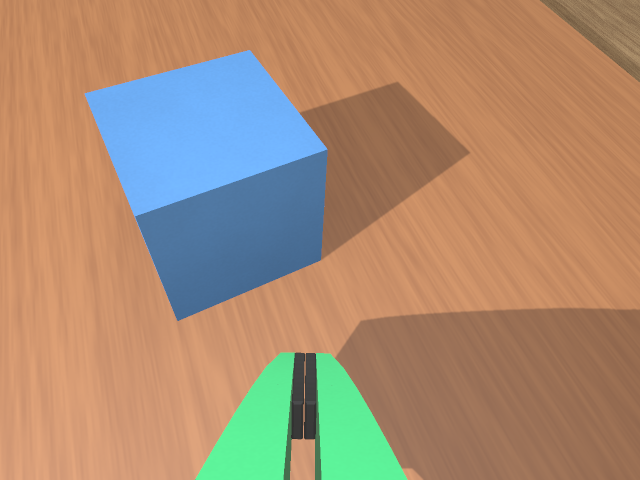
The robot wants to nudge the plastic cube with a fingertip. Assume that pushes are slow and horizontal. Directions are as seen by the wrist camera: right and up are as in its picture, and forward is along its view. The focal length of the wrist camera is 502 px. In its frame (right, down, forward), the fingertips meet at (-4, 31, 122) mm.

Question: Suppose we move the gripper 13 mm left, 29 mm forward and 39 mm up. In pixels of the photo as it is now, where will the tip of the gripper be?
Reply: (266, 215)

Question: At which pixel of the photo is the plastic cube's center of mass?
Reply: (213, 184)

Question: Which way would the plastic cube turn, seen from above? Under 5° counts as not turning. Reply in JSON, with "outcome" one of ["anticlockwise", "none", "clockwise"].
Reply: {"outcome": "anticlockwise"}
